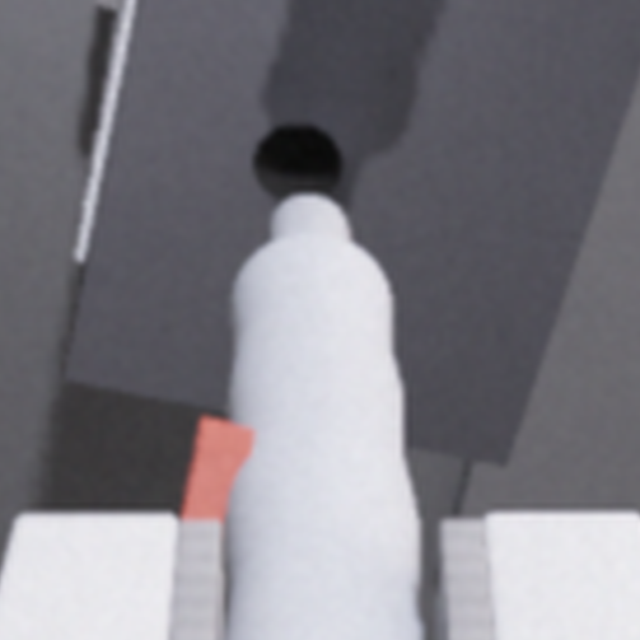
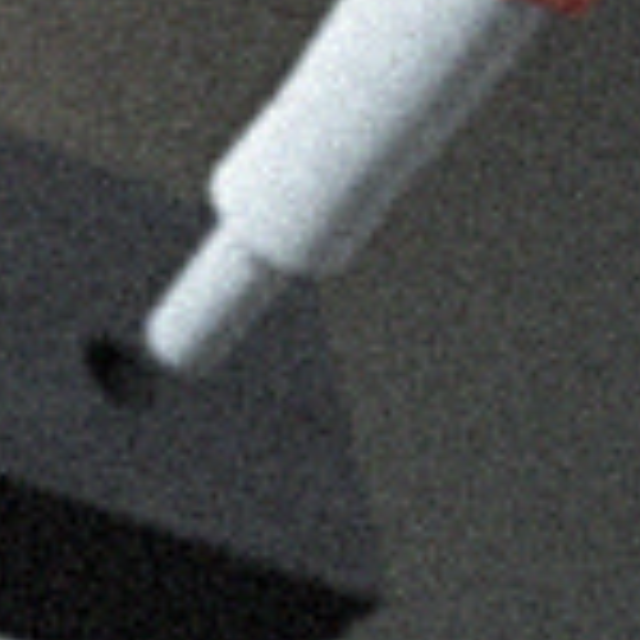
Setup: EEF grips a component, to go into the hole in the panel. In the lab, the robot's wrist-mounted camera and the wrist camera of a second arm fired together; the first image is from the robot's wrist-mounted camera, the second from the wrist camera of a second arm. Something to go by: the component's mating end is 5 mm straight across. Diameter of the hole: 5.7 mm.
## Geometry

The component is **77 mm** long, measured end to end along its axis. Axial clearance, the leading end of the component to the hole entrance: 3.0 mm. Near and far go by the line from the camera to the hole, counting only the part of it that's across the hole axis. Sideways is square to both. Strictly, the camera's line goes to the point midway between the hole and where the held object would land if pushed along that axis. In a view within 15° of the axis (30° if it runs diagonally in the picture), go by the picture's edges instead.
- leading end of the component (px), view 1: (307, 232)
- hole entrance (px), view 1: (297, 163)
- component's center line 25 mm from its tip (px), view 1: (314, 393)
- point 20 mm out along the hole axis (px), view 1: (294, 330)
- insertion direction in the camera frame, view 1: [-0.04, -0.61, 0.79]
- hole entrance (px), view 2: (119, 371)
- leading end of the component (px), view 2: (183, 343)
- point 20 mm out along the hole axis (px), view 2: (321, 178)
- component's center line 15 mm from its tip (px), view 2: (302, 191)
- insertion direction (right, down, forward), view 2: [-0.47, 0.58, 0.67]
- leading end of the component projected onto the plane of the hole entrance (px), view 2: (155, 369)
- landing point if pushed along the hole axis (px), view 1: (307, 209)

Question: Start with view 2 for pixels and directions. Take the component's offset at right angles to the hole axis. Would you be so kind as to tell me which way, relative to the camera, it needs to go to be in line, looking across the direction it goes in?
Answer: Toward the camera

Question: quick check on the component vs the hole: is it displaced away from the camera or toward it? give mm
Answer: away from the camera, 3 mm

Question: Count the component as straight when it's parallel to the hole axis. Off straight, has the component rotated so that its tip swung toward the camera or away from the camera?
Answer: Away from the camera

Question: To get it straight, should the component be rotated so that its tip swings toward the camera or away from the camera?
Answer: Toward the camera

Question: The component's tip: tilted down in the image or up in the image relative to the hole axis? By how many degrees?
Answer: 6.6° down

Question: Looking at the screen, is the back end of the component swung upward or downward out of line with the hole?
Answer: upward
